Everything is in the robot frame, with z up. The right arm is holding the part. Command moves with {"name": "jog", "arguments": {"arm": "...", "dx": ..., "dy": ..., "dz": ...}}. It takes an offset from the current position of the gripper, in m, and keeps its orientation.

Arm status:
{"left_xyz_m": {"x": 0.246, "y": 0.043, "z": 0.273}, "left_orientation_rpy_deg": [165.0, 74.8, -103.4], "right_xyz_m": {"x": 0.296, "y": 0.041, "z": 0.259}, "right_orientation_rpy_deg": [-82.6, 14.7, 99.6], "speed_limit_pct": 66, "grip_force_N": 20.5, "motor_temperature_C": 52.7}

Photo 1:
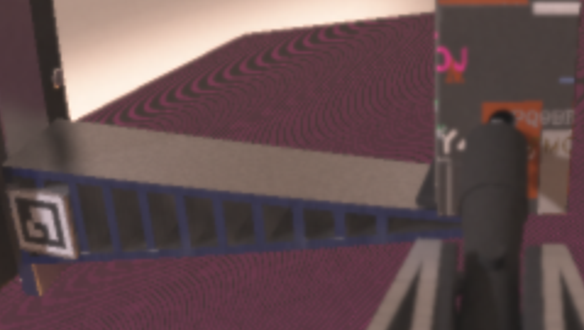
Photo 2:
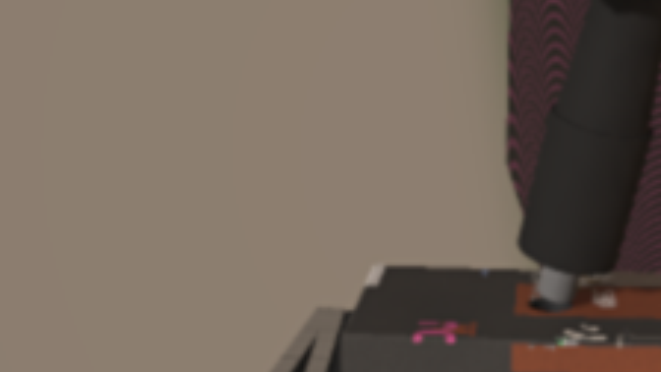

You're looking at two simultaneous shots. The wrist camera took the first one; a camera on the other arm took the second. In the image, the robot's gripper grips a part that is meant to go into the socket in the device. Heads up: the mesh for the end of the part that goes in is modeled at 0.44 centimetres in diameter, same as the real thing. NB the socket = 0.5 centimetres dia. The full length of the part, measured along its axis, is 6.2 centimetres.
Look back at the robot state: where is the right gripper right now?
{"x": 0.296, "y": 0.041, "z": 0.259}
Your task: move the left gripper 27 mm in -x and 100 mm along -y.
{"name": "jog", "arguments": {"arm": "left", "dx": -0.027, "dy": -0.100, "dz": 0.000}}
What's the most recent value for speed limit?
66%
